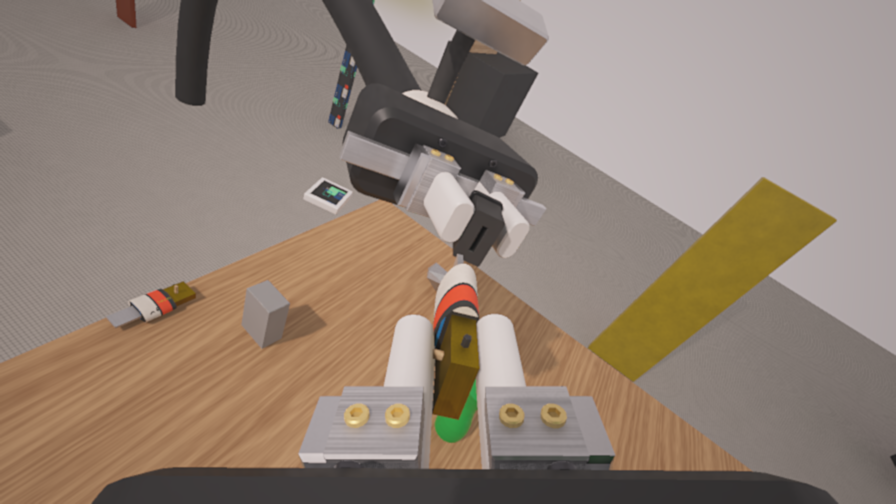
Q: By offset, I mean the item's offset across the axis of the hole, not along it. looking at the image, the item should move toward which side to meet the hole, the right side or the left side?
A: the right side
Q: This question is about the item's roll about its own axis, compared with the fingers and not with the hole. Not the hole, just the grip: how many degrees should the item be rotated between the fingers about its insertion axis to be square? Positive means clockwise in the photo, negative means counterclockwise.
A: -16°
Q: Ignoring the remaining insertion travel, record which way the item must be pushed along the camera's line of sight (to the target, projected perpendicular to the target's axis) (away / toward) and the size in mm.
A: Away, 2 mm
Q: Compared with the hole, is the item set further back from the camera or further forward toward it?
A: Further forward
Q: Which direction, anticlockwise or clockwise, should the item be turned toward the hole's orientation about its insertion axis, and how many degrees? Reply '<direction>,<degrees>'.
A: clockwise,11
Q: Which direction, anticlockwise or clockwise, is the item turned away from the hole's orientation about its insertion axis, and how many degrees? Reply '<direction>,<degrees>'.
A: anticlockwise,11
